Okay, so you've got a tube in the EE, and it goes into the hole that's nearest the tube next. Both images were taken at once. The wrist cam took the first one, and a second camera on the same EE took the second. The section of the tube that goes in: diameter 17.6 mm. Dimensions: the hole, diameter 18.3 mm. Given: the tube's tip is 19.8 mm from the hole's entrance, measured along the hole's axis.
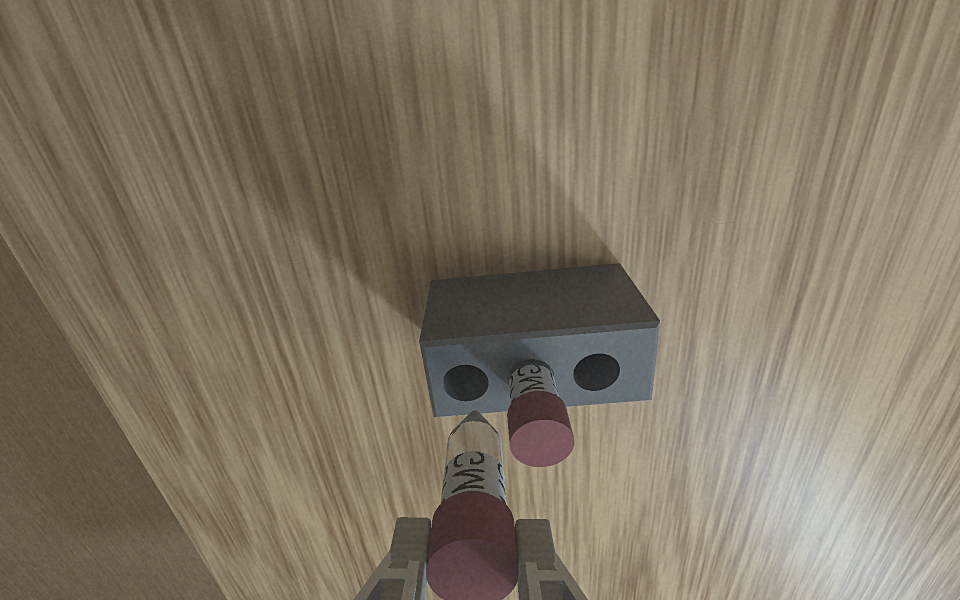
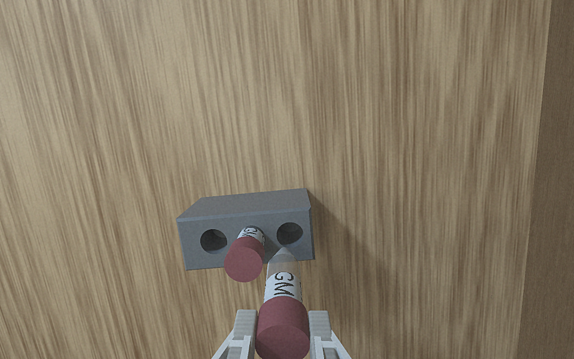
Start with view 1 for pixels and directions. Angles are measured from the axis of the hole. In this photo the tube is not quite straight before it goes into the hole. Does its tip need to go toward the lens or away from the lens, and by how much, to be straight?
Toward the lens, 8.2°
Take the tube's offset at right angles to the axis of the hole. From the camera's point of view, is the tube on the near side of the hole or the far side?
The near side.
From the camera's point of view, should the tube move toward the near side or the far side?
Toward the far side.
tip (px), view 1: [474, 415]
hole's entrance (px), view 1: [465, 383]
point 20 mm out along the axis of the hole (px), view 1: [464, 418]
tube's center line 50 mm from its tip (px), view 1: [473, 530]
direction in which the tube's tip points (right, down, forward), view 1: [0.00, -0.34, 0.94]
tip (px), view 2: [283, 250]
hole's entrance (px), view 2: [290, 235]
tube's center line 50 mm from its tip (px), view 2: [282, 319]
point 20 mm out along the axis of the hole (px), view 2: [290, 248]
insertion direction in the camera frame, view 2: [0.01, -0.20, 0.98]
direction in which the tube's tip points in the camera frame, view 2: [0.00, -0.34, 0.94]
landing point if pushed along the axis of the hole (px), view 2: [284, 236]
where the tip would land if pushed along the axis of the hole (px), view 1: [475, 380]
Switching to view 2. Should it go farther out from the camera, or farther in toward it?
Farther in toward the camera, 1 mm.
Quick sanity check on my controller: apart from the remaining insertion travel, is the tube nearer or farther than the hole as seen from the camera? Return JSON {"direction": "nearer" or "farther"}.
{"direction": "farther"}
